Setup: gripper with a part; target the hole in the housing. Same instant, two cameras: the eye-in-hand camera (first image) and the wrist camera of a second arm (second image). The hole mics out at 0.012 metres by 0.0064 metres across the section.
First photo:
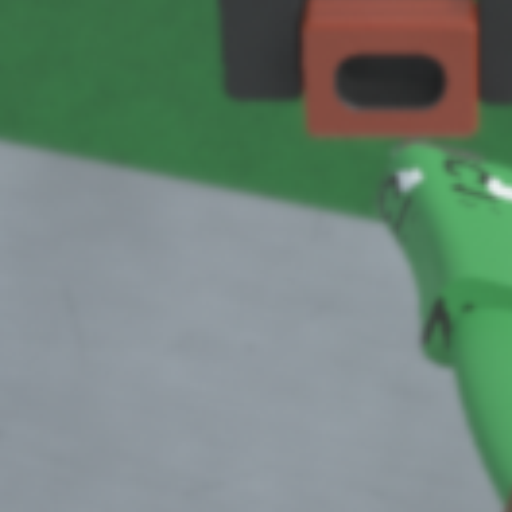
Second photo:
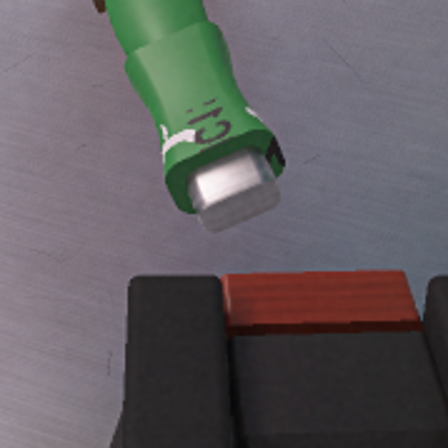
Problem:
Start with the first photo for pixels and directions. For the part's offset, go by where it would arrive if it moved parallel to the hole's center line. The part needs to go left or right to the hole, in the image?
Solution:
Left

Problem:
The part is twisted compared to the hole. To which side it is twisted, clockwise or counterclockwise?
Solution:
Clockwise

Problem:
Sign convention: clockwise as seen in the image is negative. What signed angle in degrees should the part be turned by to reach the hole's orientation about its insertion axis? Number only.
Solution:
21

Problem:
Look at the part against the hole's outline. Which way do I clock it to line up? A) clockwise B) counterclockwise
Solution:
B

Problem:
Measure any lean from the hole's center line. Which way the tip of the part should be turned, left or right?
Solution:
It should be turned to the right.

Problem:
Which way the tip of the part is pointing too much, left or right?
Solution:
It points too much to the left.

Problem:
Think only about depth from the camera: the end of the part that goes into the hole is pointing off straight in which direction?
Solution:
Away from the camera

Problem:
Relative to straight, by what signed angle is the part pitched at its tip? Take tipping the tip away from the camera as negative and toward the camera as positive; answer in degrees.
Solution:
-3°
